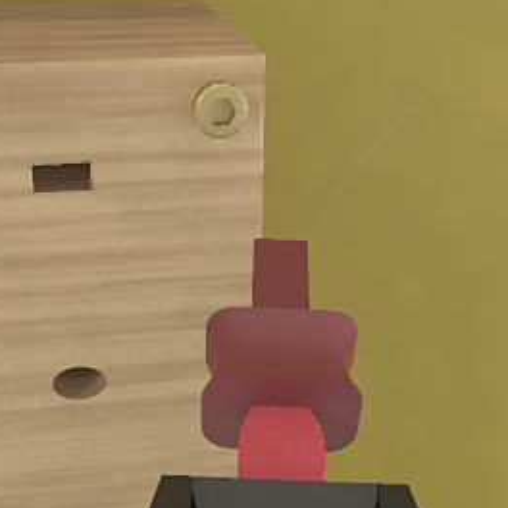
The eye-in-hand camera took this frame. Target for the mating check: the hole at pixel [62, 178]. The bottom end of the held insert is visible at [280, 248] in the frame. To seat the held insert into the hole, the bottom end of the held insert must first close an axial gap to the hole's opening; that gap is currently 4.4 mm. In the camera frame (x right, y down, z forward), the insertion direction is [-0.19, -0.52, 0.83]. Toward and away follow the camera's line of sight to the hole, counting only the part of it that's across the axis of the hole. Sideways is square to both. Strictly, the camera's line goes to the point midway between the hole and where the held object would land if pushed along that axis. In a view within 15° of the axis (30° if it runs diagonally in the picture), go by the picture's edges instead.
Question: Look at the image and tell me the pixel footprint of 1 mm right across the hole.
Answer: 8.6
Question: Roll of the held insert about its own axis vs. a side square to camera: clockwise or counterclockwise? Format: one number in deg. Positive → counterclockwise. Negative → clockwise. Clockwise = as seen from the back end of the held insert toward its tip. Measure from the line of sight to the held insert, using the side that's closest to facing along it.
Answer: -4
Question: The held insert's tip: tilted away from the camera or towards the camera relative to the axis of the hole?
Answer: Towards
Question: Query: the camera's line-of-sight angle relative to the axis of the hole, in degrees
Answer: 16
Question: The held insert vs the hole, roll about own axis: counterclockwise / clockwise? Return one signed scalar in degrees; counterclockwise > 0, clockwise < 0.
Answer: 0
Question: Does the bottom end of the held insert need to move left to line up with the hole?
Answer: Yes
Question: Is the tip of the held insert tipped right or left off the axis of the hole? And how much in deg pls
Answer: 18 degrees right
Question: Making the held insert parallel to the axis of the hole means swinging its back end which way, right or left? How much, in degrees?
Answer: 18 degrees right
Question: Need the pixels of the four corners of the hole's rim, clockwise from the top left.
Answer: [31, 166], [90, 163], [92, 190], [34, 193]
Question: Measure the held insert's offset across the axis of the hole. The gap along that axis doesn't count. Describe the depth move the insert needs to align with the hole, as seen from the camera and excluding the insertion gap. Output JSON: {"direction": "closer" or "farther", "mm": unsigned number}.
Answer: {"direction": "closer", "mm": 17}
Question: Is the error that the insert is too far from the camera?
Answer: Yes
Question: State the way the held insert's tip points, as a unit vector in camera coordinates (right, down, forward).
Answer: [0.03, -0.77, 0.63]
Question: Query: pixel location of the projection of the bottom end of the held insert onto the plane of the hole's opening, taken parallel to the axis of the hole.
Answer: [272, 236]
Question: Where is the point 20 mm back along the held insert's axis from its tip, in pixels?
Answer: [280, 365]
